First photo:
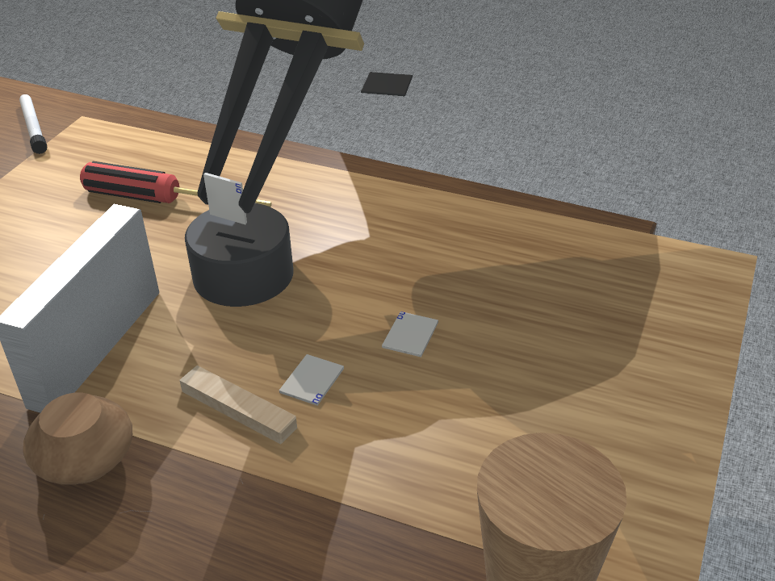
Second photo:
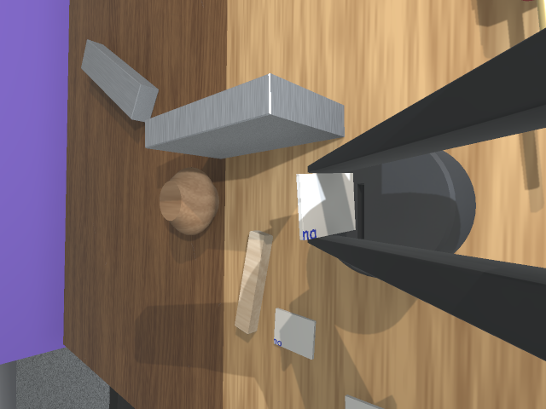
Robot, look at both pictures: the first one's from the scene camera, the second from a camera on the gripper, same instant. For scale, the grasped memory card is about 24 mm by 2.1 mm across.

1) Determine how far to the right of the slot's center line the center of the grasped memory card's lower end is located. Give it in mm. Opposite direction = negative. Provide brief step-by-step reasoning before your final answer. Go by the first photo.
Leading end at [228, 218], slot at [235, 237]
Gap along the axis ≈ 11.5 mm
Pushed straight in, it lands at [230, 234]
Its miss has a component of 4.0 px to the left
Scale that way ≈ 1.65 px/mm
Offset = 4.0 / 1.65 = 2.4 mm
Answer: -2.4

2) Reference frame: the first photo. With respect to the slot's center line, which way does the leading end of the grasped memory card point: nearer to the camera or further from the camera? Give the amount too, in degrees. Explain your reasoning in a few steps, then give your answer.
If it were straight, the grasped memory card would be seen about 55° from end-on
It's seen about 47° from end-on
Its rear end leans 55 - 47 = 8° nearer to the camera, so its leading end points further from the camera
Answer: 8° further

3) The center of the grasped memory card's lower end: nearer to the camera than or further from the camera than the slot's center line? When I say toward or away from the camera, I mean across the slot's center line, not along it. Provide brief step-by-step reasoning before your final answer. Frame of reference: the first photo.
The first photo: leading end at [228, 218], slot at [235, 237]
The second photo: leading end at [352, 201], slot at [360, 211]
Let g be the gap along the axis, d the offset away from the first photo's camera, and s the offset to the right in the first photo
s ≈ -2.4 mm
In the first photo it looks 11.9 mm out along the axis: 0.81 g + 0.58 d = 11.9
In the second photo it looks 3.3 mm out along the axis: 0.47 g - 0.74 d - 0.48 s = 3.3
Solving: g = 11.5 mm, d = 4.4 mm
Answer: Further
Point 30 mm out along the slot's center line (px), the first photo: [229, 196]
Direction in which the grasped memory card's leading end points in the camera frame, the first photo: [-0.02, 0.68, 0.74]
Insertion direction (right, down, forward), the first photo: [0.02, 0.77, 0.64]
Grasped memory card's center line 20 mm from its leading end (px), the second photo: [321, 204]
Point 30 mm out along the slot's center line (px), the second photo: [323, 212]
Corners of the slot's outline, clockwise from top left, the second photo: [357, 184], [363, 183], [363, 239], [357, 239]
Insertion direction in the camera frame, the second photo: [0.66, 0.00, 0.75]
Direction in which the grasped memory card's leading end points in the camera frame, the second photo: [0.74, -0.08, 0.67]
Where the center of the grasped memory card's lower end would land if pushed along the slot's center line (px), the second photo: [365, 201]

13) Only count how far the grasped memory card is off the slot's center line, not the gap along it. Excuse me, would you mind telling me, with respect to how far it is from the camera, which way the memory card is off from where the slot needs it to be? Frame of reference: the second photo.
Too near the camera
